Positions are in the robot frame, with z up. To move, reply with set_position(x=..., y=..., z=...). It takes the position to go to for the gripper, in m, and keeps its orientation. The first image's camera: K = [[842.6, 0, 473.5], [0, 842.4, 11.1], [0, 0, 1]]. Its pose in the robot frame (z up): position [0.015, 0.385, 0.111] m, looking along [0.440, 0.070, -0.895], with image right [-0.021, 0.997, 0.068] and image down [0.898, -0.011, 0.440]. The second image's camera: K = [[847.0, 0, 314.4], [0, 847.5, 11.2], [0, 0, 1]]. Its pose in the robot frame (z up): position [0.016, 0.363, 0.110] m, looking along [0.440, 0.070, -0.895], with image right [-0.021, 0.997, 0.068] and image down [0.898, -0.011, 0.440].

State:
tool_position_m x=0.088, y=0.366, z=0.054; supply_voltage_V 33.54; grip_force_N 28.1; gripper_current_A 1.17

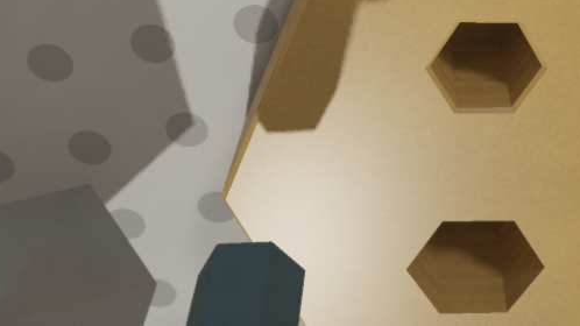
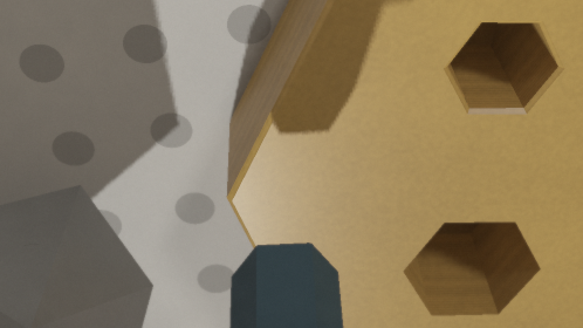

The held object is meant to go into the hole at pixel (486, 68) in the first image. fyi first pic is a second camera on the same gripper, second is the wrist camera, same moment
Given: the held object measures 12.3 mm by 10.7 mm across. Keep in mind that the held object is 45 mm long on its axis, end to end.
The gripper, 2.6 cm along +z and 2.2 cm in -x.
set_position(x=0.066, y=0.366, z=0.080)
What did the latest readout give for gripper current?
1.17 A
